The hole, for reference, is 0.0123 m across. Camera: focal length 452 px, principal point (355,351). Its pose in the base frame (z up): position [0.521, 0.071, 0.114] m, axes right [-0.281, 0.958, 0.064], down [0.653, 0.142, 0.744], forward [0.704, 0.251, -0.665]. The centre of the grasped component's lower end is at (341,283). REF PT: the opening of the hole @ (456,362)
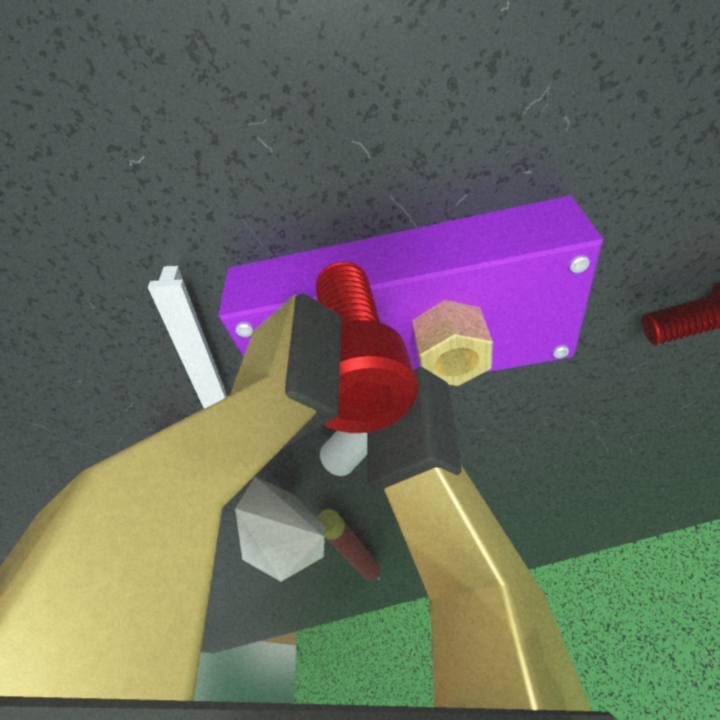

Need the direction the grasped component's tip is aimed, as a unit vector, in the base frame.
[0.11, -0.03, -0.99]

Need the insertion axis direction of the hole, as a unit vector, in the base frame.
[0.00, 0.00, -1.00]

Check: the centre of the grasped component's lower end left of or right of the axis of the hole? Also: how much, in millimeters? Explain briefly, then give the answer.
Tip at (341,283), hole at (456,362)
Gap along the axis ≈ 0.8 mm
Pushed straight in, it lands at (341,281)
Its miss has a component of 96.2 px left
Scale that way ≈ 4.06 px/mm
Offset = 96.2 / 4.06 = 23.7 mm
So: 23.7 mm left

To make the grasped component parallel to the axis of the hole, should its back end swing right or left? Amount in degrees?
5 degrees left

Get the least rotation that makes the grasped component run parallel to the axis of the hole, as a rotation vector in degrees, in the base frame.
[2, 6, 0]

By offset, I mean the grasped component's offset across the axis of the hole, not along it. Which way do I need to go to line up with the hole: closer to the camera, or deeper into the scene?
Deeper into the scene.

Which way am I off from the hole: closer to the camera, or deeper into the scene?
Closer to the camera.

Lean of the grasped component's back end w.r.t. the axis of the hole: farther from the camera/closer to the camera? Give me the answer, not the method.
Closer

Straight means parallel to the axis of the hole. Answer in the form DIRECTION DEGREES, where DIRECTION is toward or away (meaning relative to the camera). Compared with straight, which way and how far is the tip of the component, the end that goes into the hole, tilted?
away 5
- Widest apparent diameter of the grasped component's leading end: 52 px
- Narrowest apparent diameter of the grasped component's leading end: 43 px
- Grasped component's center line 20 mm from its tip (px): (353,343)
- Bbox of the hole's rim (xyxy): [434, 347, 479, 376]
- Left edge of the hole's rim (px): (434,366)
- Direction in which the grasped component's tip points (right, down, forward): [-0.13, -0.67, 0.73]
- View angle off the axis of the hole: 52 degrees
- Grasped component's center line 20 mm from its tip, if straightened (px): (346,350)
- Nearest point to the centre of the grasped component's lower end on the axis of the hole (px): (457,364)
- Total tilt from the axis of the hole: 7 degrees
